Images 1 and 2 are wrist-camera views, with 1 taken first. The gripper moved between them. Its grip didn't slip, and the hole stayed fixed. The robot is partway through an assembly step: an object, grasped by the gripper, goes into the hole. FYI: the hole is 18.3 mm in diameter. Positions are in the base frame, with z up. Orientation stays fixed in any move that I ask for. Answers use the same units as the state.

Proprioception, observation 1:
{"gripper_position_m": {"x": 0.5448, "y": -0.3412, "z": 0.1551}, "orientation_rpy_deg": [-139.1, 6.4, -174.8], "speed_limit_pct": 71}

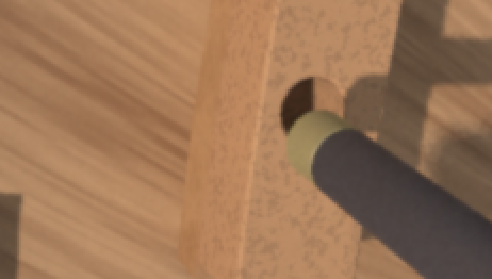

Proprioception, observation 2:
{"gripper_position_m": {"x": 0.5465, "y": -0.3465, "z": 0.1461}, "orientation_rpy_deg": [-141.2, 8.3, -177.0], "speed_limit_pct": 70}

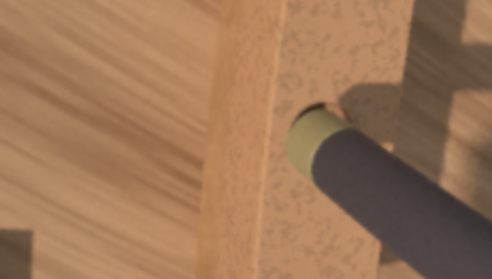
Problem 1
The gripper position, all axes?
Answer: {"x": 0.5465, "y": -0.3465, "z": 0.1461}
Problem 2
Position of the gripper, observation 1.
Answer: {"x": 0.5448, "y": -0.3412, "z": 0.1551}
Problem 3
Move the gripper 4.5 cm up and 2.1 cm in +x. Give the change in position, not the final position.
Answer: {"x": 0.0210, "y": 0.0000, "z": 0.0450}
